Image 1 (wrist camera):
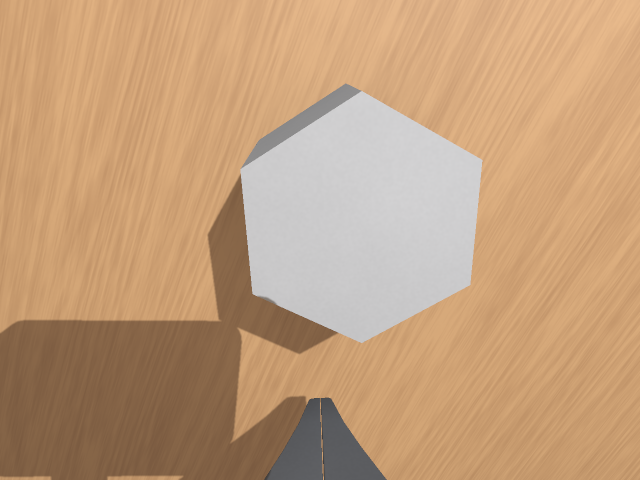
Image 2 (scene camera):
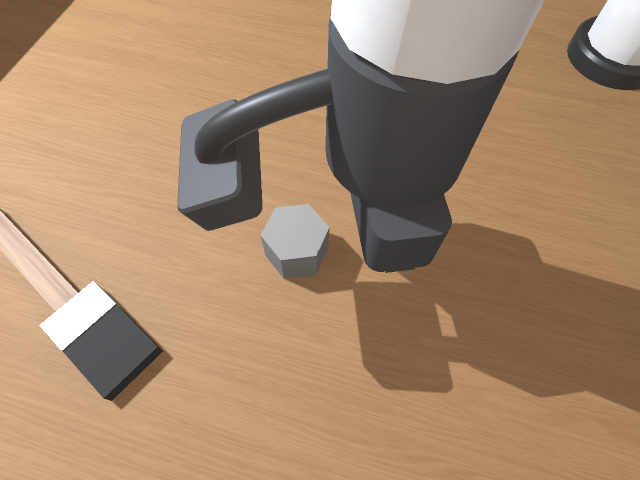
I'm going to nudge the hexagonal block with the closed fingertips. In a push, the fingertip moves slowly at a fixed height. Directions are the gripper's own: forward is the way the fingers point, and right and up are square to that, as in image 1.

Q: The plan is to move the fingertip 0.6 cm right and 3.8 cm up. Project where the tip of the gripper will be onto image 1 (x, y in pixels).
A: (339, 270)

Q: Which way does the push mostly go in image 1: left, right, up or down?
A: up

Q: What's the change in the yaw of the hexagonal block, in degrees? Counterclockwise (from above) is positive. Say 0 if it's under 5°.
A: 0

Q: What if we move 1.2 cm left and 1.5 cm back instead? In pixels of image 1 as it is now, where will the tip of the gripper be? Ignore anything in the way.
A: (270, 450)

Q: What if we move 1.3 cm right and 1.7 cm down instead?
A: (368, 449)

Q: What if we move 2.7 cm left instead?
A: (218, 408)
